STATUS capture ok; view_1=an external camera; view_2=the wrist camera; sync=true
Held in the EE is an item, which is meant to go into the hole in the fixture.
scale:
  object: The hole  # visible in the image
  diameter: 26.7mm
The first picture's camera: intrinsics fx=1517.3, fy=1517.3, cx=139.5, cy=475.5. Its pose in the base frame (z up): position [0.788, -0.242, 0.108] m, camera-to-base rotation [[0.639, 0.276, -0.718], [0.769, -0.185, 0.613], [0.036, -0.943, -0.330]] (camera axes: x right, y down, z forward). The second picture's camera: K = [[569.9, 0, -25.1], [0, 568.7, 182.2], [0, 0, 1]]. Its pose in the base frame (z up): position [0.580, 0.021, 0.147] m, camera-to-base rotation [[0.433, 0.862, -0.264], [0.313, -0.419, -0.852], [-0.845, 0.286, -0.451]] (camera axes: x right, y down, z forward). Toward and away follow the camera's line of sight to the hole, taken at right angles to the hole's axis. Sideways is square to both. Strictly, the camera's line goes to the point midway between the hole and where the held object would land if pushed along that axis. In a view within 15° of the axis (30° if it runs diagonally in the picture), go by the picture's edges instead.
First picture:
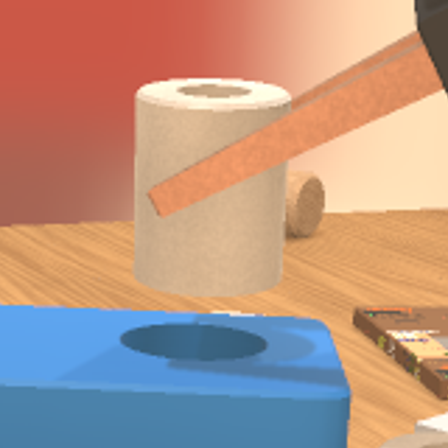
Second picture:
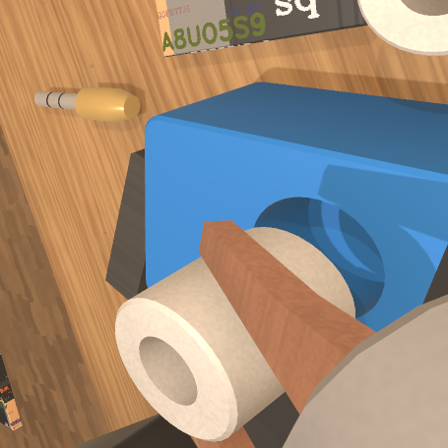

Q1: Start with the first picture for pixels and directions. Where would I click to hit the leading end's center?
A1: (207, 275)
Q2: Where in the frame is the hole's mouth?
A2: (193, 341)
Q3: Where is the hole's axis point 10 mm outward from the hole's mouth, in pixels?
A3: (196, 286)
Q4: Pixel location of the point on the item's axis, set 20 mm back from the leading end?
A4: (211, 161)
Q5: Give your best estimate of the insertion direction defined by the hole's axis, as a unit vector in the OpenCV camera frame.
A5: [-0.04, 0.94, 0.33]
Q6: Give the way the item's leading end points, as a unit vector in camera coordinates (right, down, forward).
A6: [-0.01, 0.91, 0.40]
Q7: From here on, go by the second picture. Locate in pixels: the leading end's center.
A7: (284, 289)
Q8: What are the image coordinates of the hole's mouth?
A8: (311, 259)
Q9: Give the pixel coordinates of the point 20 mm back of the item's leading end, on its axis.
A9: (213, 338)
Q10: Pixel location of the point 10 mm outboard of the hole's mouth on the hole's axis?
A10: (282, 277)
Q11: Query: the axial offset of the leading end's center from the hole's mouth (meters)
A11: 0.0123
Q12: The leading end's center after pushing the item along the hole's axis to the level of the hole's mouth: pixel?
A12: (320, 267)
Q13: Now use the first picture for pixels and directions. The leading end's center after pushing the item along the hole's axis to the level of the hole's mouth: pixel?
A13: (204, 343)
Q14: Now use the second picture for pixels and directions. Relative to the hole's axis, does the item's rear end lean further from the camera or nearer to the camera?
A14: further
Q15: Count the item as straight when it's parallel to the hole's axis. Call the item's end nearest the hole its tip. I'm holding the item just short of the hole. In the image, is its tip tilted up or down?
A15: Up
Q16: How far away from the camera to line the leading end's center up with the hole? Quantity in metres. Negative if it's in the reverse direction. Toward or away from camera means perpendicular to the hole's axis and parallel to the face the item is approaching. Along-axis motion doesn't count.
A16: 0.0004
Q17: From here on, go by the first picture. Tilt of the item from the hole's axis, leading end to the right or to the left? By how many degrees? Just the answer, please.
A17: 1 degree right
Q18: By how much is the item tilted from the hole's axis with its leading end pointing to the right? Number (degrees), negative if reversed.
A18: 1
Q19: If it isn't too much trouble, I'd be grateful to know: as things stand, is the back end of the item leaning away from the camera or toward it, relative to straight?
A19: Toward
